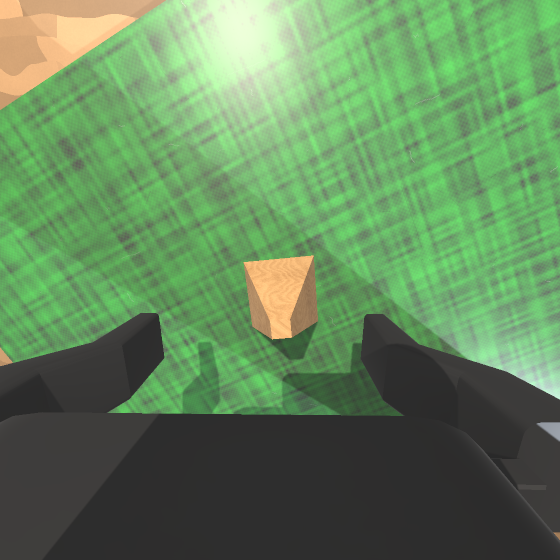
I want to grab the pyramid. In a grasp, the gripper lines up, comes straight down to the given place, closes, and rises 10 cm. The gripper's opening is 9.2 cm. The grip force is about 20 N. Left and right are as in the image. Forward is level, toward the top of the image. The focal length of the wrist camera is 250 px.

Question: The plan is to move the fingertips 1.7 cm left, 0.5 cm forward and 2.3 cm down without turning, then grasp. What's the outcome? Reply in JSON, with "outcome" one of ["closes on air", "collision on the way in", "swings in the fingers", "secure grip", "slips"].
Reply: {"outcome": "secure grip"}
